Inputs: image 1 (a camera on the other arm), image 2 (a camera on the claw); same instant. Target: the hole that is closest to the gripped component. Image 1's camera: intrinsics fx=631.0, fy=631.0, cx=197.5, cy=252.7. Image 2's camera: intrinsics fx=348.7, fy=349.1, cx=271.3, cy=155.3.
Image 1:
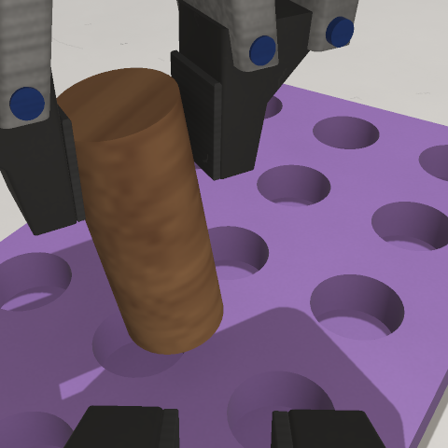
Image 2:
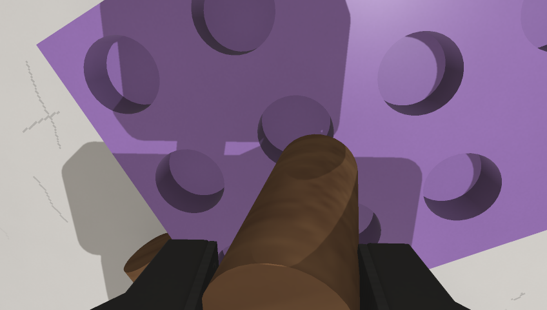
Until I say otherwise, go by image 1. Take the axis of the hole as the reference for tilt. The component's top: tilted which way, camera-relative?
Toward the camera.
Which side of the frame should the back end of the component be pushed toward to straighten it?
Right
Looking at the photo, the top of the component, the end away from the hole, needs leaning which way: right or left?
right
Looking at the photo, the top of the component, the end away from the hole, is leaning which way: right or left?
left
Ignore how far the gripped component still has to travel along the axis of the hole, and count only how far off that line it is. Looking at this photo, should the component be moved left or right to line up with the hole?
It should be moved left.
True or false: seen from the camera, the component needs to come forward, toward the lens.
False
